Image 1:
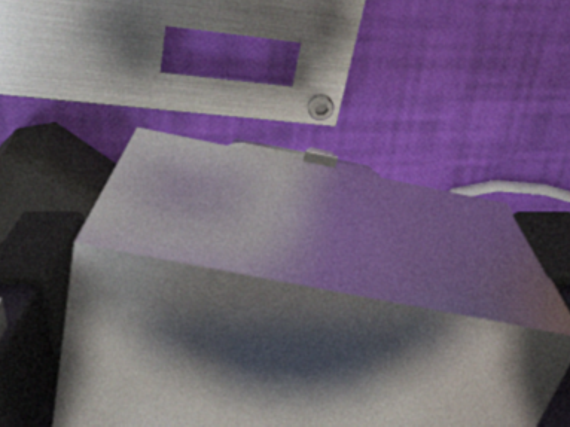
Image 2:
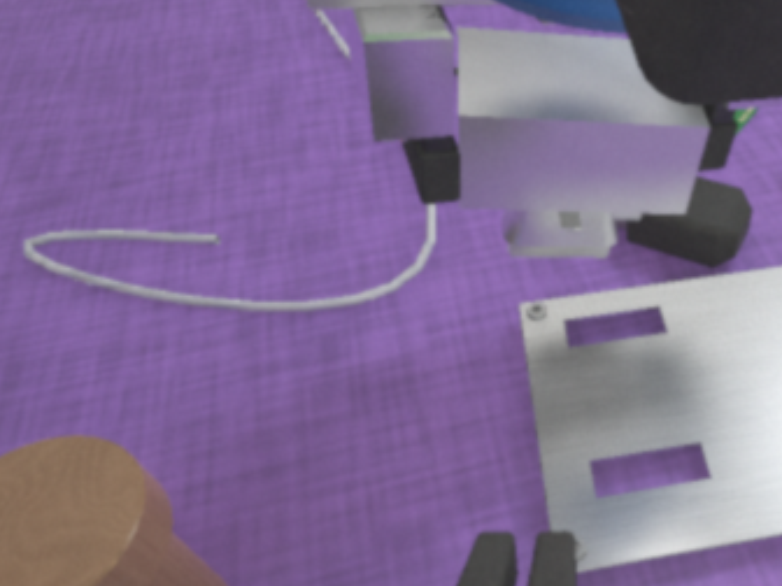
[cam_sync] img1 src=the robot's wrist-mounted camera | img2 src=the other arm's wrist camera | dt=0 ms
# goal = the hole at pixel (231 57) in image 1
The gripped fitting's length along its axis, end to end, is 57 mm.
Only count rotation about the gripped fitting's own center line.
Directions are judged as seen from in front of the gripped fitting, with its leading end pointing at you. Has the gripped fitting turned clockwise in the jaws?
no
